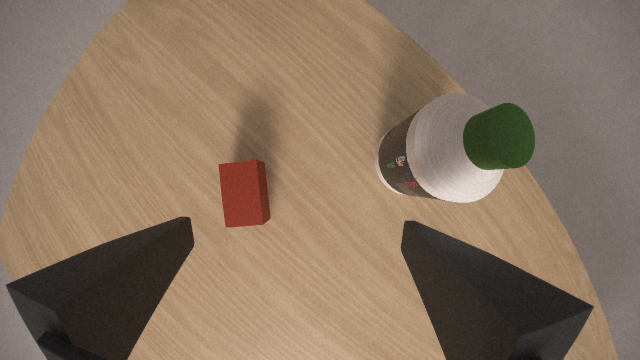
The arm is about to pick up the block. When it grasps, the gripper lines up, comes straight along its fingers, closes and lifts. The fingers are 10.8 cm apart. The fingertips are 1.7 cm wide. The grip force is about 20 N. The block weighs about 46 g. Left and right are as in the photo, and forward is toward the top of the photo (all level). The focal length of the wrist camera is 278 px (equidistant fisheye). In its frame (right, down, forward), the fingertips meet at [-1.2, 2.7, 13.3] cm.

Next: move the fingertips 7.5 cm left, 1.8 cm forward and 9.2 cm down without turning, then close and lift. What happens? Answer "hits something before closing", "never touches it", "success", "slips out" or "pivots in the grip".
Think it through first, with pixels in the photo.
Open fingertips: [162, 189] and [277, 192]
Their height above the table: 1.2 cm
Way in: clear.
The fingers overlap it by 2.6 cm from their tips.
Width at the pads: 2.9 cm
Once gripped, the pads press on it head-on.
Weight: about 46 g
Center of mass: [245, 193]
The pads can hold that.
Answer: success

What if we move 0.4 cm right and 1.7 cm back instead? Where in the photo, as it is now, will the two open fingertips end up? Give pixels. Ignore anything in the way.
[200, 263] and [407, 267]

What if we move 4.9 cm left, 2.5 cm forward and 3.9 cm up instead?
[72, 183] and [299, 188]

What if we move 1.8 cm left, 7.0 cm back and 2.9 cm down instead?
[196, 320] and [355, 329]

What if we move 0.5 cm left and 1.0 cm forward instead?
[182, 211] and [392, 215]
